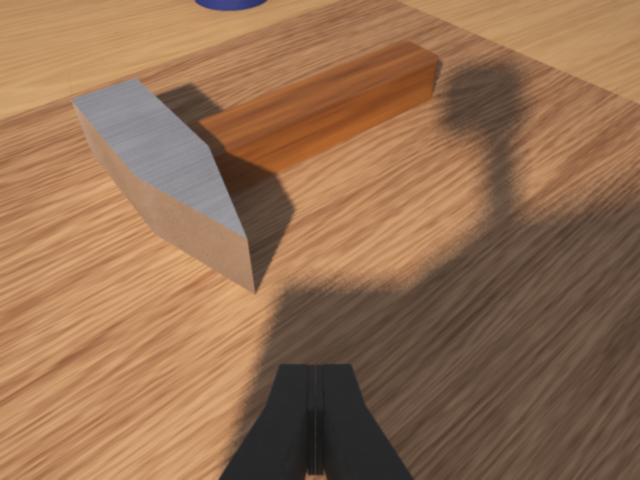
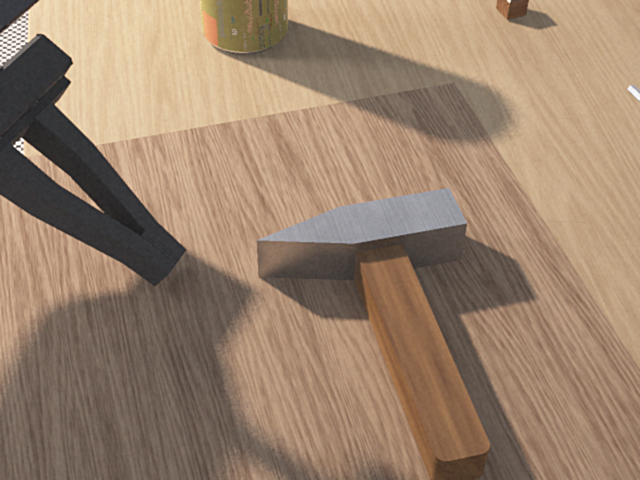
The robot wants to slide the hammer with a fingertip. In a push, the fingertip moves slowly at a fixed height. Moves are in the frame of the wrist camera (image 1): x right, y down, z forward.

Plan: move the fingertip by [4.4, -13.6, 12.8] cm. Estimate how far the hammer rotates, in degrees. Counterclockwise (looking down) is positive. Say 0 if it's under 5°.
11

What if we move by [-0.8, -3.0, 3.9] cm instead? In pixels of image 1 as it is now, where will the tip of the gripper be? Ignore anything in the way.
[294, 284]

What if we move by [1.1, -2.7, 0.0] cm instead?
[352, 304]

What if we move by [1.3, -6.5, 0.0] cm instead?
[357, 180]
